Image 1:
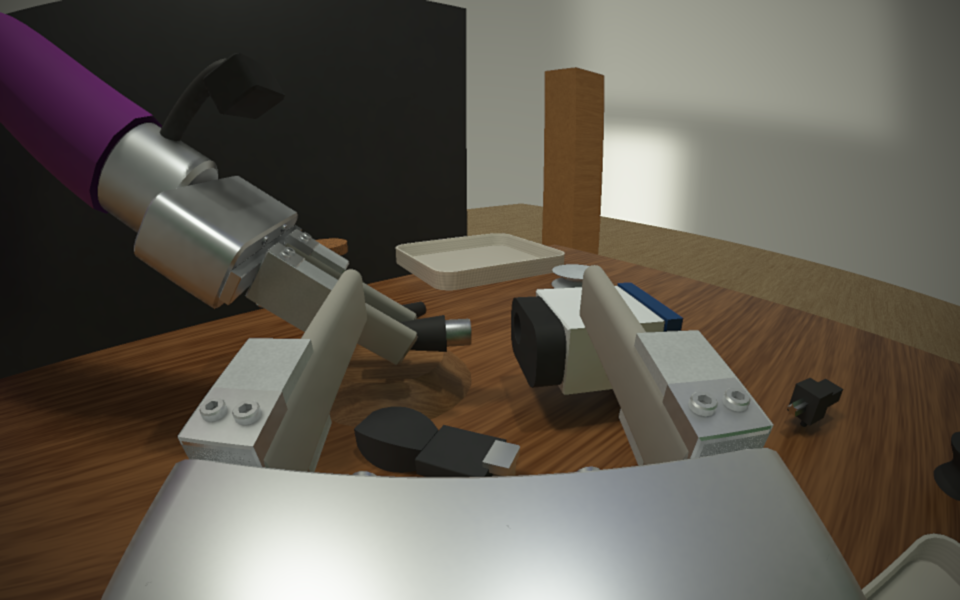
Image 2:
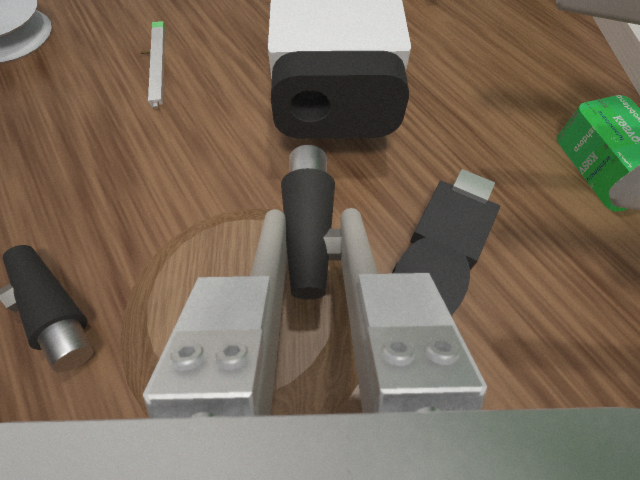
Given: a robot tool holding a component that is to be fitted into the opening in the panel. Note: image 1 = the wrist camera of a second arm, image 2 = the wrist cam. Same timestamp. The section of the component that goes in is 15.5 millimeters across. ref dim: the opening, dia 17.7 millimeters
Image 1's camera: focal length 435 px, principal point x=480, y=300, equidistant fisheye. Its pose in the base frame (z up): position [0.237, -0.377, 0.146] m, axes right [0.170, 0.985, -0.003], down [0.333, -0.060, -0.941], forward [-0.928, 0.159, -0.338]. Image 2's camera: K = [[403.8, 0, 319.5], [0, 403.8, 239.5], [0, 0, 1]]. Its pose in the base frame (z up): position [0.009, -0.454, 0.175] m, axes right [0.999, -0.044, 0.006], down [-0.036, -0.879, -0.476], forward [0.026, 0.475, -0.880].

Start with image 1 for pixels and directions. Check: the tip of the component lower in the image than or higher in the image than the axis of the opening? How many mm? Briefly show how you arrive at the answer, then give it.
Tip at x=470, y=331, opening at x=517, y=328
Gap along the axis ≈ 27.7 mm
Pushed straight in, it lands at x=516, y=328
Its miss has a component of 0.8 px toward the bottom of the picture
Scale that way ≈ 1.7 px/mm
Offset = 0.8 / 1.7 = 0.5 mm
Answer: Lower, 0.5 mm
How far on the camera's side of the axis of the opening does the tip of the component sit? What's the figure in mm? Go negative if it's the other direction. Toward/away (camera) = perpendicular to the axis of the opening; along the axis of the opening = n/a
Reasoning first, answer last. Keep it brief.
Image 1: tip at x=470, y=331, opening at x=517, y=328
Image 2: tip at x=308, y=156, opening at x=310, y=106
Let g be the gap along the axis, d the offset away from image 1's camera, and s the offset downward in image 1
s ≈ 0.5 mm
In image 1 it looks 27.3 mm out along the axis: 0.98 g + 0.22 d = 27.3
In image 2 it looks -1.1 mm across the axis (right is positive): -0.91 d + 0.41 s = -1.1
Solving: g = 27.5 mm, d = 1.4 mm
Answer: -1.4
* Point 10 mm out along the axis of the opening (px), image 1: x=500, y=329
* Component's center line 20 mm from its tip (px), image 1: x=435, y=334
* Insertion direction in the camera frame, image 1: [0.99, -0.05, 0.14]
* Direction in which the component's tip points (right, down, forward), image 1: [0.99, -0.05, 0.13]
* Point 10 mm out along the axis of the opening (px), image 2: x=310, y=123
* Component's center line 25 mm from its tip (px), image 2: x=308, y=207
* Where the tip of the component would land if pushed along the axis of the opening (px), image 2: x=307, y=108
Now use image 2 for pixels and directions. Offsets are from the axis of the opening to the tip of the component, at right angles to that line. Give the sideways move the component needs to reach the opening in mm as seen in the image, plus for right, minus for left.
+1.1 mm
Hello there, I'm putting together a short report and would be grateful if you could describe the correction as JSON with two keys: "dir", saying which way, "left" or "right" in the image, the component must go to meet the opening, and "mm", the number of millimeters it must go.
{"dir": "right", "mm": 1.1}
